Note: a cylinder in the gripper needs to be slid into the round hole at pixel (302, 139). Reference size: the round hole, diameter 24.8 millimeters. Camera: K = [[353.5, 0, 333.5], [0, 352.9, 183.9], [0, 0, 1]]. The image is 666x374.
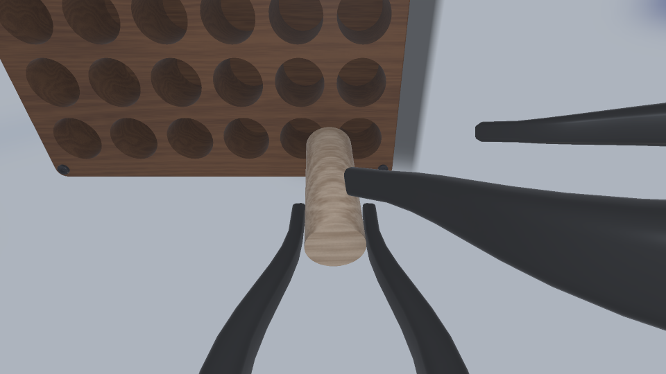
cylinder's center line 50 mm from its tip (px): (333, 210)
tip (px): (328, 146)
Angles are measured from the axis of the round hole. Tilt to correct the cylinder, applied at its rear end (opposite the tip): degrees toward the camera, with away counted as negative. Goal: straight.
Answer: 6.5°
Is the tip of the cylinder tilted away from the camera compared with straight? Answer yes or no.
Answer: no
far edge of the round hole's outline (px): (301, 158)
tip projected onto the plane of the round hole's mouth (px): (328, 144)
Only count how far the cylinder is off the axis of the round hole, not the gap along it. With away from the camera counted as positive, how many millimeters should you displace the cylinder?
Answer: -1.4 mm
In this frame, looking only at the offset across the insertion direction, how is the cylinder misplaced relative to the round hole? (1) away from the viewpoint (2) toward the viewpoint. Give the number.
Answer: 1
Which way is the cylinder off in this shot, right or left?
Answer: It's off to the right.
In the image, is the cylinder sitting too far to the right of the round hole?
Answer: Yes
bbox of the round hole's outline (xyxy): [280, 118, 325, 158]
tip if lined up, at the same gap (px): (302, 141)
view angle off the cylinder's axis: 34.1°
